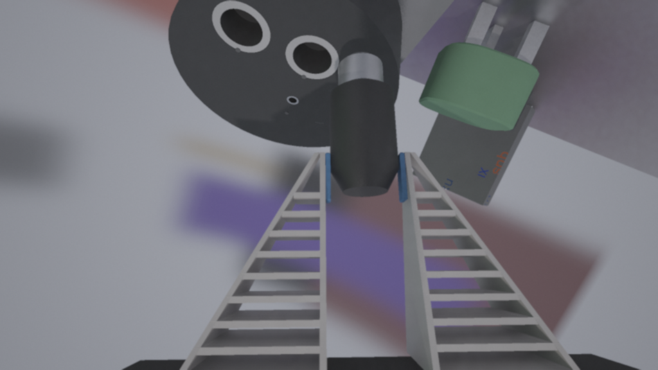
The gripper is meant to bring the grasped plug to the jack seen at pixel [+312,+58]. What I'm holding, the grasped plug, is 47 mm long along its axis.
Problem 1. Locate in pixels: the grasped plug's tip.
(359, 62)

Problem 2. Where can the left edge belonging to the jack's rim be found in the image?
(292, 54)

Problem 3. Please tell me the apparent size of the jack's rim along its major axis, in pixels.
40 px

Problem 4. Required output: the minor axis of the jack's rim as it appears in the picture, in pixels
31 px

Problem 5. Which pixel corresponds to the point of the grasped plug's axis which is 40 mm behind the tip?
(364, 170)

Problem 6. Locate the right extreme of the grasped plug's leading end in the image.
(374, 63)

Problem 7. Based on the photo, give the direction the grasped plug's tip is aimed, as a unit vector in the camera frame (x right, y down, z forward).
[-0.01, -0.97, 0.26]

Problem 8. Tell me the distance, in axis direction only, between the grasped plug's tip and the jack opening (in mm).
9.5 mm

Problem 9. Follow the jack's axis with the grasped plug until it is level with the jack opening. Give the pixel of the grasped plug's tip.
(362, 43)

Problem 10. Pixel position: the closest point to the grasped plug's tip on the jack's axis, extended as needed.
(308, 76)

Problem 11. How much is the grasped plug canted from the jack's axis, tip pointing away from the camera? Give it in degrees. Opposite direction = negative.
-9

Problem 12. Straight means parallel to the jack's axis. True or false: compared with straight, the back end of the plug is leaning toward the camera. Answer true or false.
false

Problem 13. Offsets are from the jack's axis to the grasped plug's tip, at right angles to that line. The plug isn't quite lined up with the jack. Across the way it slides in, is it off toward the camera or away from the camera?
toward

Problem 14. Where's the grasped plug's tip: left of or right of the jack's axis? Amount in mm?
Right, 17.7 mm

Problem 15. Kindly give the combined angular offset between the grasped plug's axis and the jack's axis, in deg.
13°
